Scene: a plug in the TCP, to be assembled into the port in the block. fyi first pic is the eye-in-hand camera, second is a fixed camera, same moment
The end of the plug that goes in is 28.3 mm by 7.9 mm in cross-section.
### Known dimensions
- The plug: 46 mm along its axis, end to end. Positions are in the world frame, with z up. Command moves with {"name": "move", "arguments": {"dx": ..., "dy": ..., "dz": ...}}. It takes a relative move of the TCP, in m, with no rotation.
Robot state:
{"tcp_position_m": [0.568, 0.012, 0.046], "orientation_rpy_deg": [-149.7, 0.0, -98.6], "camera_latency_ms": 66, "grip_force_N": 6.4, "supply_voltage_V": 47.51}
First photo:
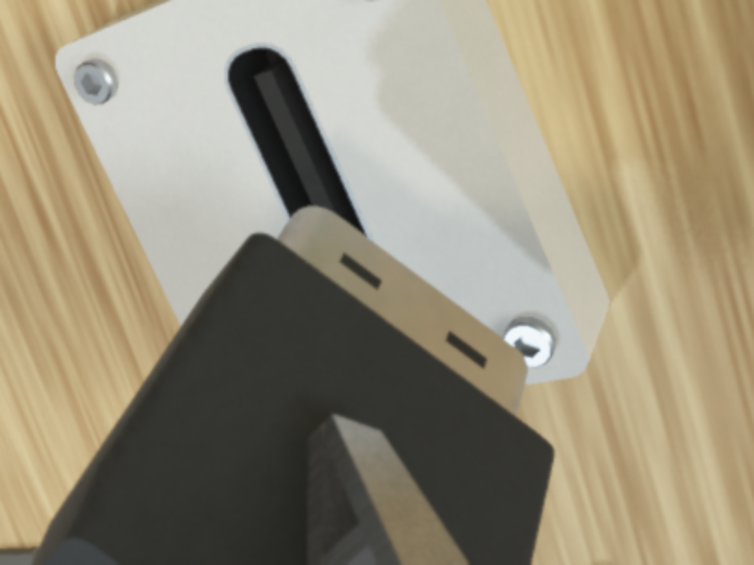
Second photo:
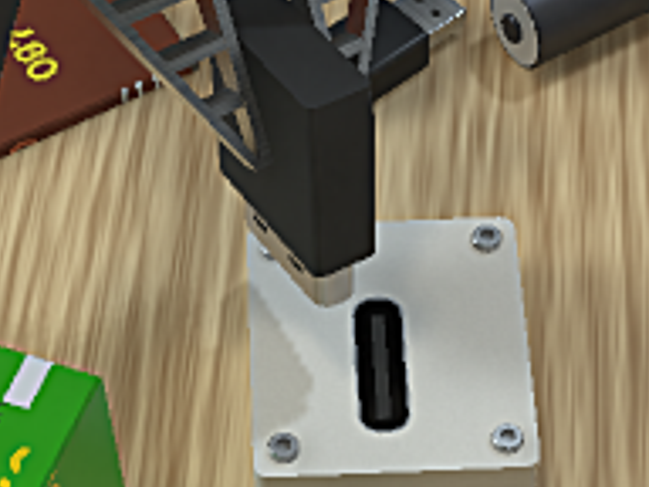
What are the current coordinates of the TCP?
[0.568, 0.012, 0.046]
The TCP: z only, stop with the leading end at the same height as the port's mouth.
{"name": "move", "arguments": {"dx": 0.000, "dy": 0.000, "dz": -0.015}}
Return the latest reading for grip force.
6.4 N
